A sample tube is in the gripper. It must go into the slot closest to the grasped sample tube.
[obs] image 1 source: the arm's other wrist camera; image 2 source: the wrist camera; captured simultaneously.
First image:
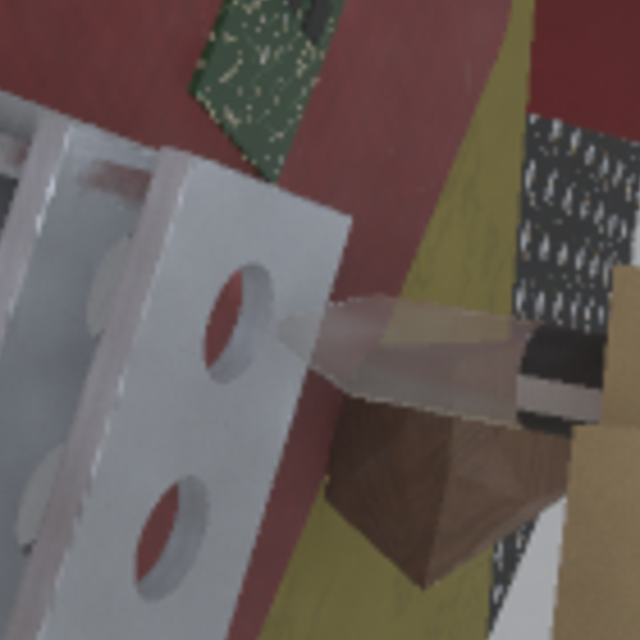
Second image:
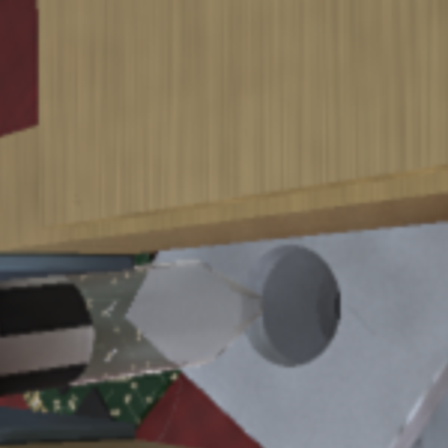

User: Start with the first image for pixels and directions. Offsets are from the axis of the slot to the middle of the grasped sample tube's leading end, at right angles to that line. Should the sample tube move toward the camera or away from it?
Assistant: toward
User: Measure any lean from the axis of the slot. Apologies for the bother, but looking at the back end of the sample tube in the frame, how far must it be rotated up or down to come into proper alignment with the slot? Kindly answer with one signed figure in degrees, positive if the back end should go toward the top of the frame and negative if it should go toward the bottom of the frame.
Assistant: -5°
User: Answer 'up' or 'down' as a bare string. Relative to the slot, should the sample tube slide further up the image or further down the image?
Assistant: down
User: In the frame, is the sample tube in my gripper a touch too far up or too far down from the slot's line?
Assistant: up
